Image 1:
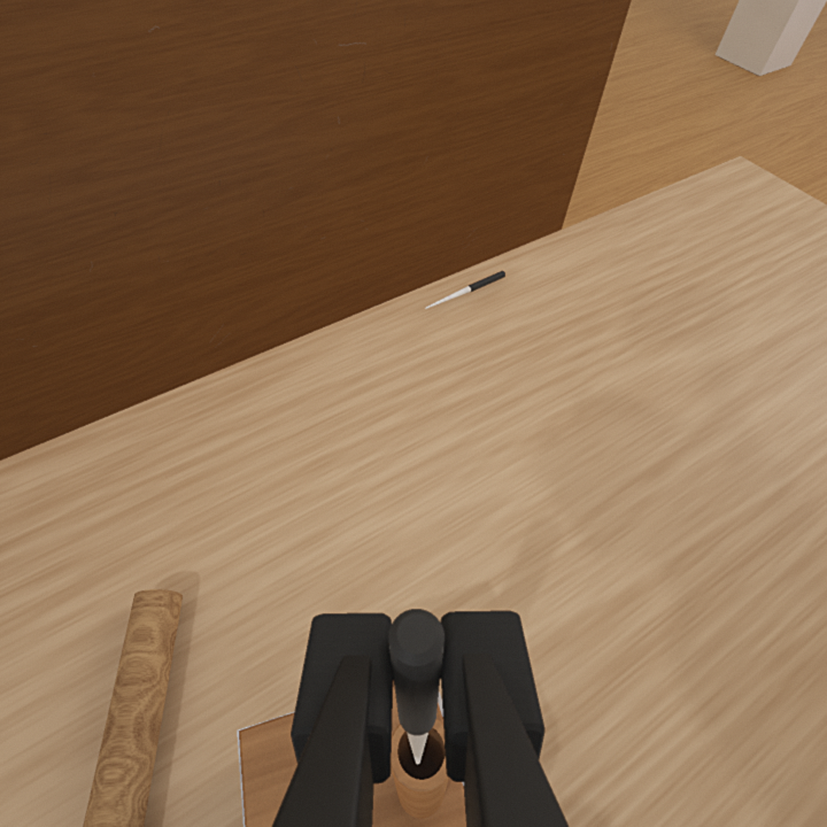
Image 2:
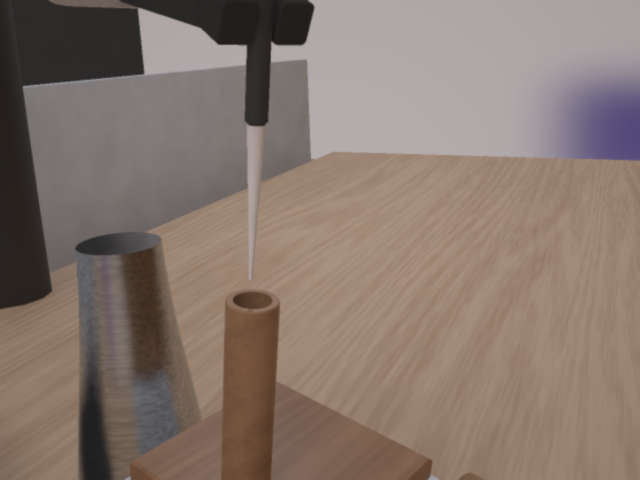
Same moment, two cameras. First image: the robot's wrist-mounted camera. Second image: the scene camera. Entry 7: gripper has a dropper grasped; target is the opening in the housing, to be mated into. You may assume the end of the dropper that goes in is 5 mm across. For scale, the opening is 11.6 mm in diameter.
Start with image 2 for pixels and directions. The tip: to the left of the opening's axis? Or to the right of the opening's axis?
left

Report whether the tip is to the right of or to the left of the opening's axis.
left

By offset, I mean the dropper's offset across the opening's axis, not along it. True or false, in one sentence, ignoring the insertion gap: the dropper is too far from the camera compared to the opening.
True, it is too far from the camera.

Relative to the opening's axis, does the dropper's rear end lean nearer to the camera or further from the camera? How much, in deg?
0°
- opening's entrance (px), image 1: (421,750)
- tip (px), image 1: (417,761)
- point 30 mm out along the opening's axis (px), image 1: (421,723)
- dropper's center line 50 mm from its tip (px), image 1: (417,708)
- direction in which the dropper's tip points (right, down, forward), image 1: [0.01, 0.67, 0.74]
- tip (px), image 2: (250,279)
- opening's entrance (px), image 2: (252,300)
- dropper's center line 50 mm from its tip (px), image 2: (256,108)
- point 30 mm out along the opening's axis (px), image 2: (256,201)
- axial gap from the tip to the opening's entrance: 5.2 mm
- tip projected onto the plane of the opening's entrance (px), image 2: (250,295)
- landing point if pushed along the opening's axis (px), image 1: (417,765)

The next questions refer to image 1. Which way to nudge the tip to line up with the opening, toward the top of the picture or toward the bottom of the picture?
up
